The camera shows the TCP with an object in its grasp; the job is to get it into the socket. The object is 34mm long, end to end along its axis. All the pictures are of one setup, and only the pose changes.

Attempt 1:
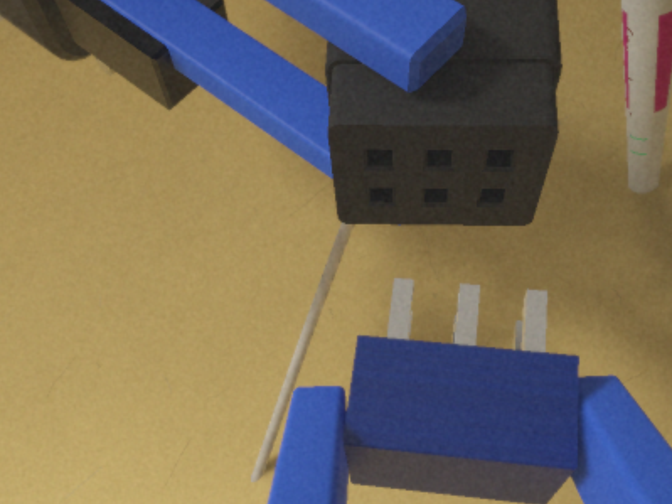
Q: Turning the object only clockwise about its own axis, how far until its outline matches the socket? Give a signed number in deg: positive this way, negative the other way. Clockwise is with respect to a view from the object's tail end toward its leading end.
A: 0
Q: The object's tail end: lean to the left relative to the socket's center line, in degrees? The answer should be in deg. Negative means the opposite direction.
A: +5
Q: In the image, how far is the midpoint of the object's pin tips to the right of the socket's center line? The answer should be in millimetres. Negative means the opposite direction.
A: +5.5

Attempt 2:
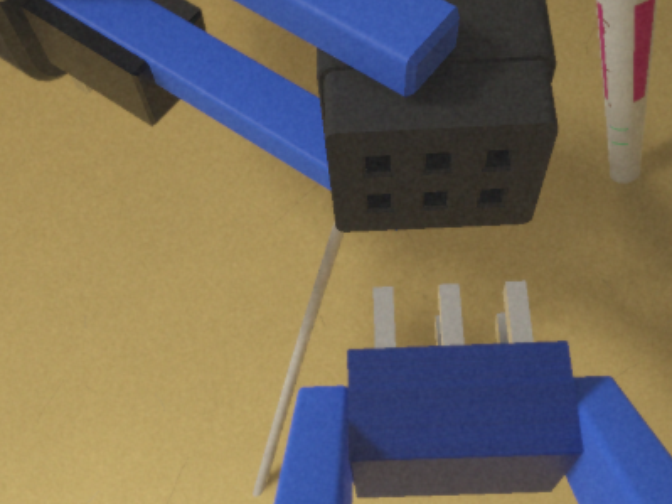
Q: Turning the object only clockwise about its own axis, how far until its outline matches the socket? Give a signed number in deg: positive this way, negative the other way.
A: 0
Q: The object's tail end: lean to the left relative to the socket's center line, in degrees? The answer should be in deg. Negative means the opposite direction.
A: 0
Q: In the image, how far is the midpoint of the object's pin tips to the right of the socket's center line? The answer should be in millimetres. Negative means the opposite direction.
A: 0.0
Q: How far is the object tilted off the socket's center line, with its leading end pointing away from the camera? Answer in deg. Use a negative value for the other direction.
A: 0

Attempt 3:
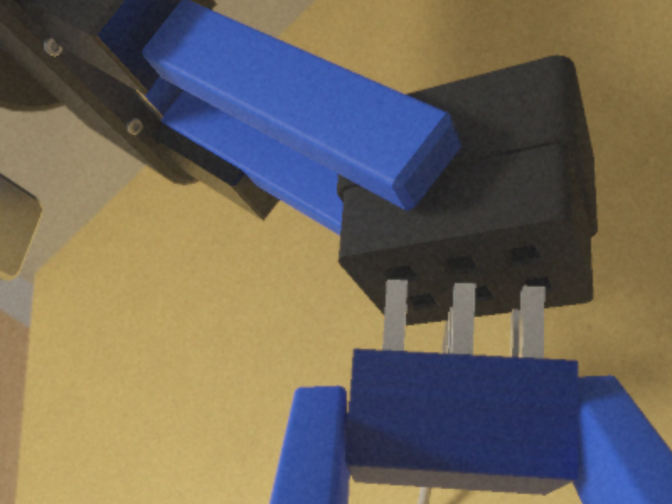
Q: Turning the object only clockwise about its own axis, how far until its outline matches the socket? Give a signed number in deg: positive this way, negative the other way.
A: -21
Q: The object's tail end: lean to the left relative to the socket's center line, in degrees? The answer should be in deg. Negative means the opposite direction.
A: +1
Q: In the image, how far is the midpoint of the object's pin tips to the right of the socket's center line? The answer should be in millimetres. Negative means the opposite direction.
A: -1.3
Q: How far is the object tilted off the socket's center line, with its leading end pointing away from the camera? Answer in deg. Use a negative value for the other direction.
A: -7

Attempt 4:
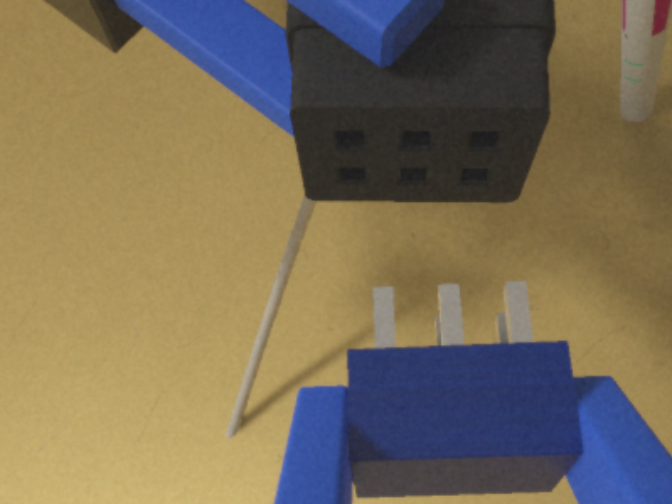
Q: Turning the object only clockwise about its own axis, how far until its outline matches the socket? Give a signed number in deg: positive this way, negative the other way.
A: +1
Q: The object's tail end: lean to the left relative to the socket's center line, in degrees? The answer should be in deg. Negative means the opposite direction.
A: -3
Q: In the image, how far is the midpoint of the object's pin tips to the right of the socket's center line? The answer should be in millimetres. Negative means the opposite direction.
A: +5.9
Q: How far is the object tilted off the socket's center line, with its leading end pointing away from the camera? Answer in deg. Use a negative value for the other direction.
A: +8

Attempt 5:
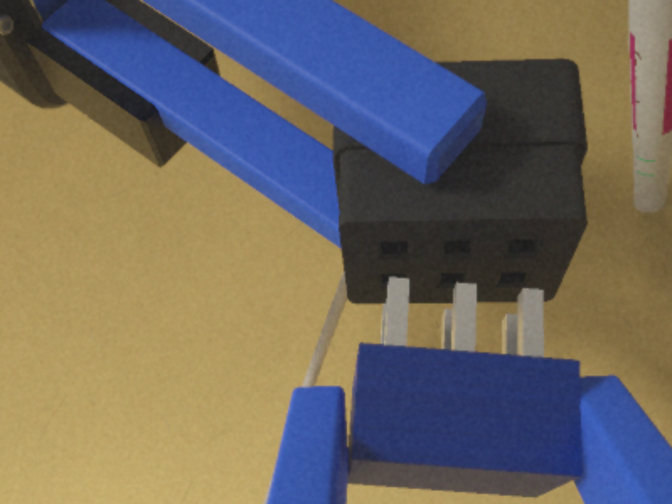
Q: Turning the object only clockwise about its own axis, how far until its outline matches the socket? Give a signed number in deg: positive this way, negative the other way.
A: -6
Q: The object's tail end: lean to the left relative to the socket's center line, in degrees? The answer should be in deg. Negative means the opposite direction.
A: +4
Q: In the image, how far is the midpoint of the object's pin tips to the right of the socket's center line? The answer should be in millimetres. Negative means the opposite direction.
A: +0.3
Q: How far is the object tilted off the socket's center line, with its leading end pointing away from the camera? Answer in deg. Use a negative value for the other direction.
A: -3

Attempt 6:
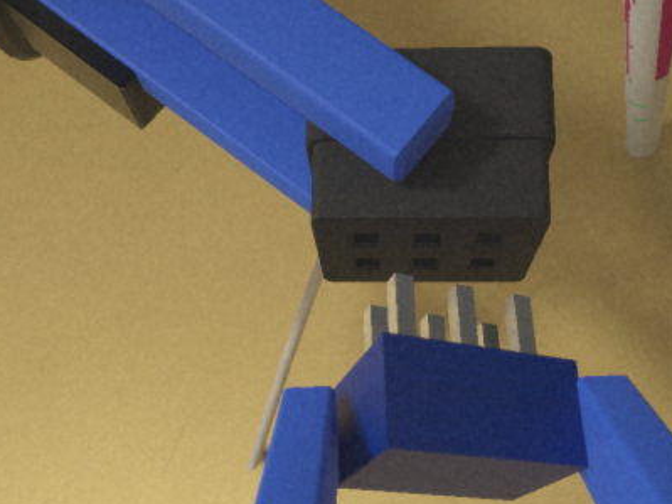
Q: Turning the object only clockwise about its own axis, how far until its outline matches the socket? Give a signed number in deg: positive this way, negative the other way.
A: -23
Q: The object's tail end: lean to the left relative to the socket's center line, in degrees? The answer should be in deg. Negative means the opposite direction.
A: -3
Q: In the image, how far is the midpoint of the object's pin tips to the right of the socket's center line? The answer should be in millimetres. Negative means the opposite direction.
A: +3.7
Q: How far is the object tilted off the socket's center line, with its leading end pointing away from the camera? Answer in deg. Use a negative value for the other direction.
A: +9
